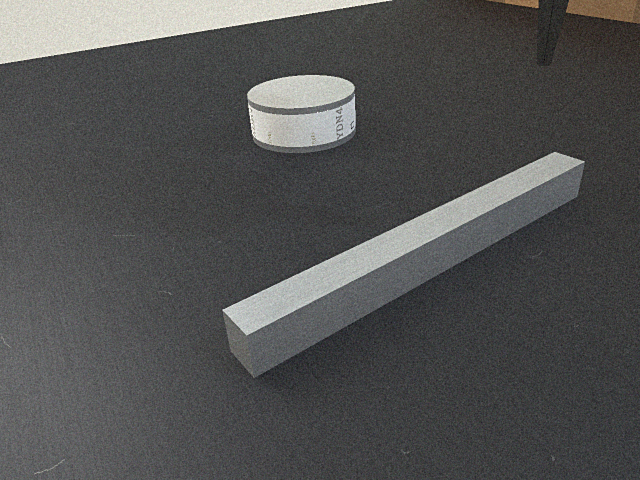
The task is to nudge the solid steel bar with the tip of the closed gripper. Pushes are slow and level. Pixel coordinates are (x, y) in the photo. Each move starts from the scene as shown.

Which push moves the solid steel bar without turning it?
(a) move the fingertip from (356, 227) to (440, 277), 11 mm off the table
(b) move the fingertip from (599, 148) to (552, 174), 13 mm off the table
(b)

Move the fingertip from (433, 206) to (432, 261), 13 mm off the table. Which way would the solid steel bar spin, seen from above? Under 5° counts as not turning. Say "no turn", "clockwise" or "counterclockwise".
no turn

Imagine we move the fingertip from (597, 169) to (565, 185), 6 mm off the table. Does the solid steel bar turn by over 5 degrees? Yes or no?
No

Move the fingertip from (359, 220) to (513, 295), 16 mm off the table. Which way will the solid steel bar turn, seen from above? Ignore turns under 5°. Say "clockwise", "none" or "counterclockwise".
counterclockwise

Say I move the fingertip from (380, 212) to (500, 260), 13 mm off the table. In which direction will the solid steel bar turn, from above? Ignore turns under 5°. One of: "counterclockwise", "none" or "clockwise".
clockwise

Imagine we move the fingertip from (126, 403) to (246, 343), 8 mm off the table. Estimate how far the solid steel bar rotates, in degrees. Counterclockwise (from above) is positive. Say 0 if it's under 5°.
0

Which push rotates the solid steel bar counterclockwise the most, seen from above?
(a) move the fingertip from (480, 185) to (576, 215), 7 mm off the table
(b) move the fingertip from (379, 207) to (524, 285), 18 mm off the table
(b)
